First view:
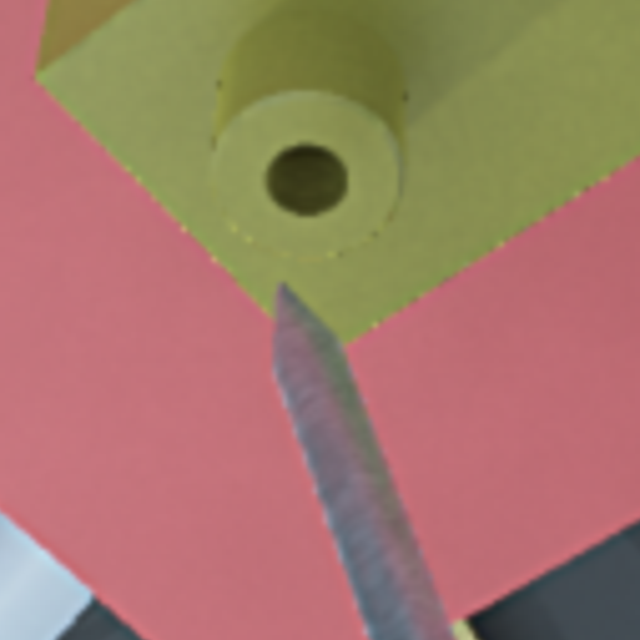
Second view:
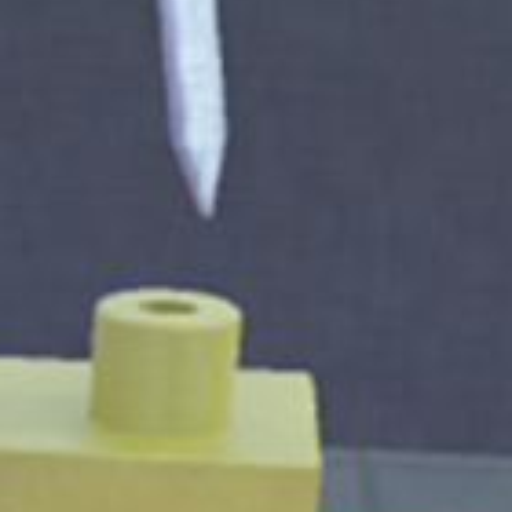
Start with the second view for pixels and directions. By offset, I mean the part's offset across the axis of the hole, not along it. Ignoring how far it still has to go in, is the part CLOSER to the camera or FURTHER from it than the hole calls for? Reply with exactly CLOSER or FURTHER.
FURTHER
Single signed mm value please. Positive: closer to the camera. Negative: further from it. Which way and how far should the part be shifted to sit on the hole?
1
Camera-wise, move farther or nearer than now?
Nearer
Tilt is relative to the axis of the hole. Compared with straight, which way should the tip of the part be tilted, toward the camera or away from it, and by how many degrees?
Away from the camera, 13.2°
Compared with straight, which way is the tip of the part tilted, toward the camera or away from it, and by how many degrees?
Toward the camera, 13.2°
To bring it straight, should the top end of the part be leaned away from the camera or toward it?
Lean it 13.2 degrees toward the camera.
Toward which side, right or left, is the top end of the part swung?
left
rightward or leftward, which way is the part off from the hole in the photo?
rightward
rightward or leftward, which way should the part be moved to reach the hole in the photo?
leftward
